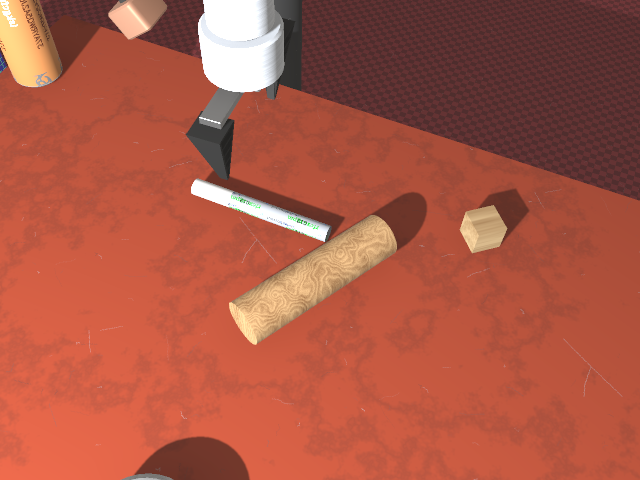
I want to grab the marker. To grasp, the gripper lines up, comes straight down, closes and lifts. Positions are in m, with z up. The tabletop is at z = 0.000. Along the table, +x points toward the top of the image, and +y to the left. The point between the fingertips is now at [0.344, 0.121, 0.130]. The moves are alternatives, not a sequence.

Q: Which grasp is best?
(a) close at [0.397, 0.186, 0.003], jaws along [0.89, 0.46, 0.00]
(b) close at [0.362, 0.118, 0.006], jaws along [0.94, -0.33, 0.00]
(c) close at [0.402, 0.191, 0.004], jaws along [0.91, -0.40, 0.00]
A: (b)

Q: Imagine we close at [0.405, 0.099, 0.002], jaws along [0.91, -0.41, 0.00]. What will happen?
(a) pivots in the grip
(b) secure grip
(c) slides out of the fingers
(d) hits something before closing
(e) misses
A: d

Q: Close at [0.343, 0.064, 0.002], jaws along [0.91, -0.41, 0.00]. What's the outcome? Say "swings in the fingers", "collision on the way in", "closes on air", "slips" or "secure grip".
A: collision on the way in
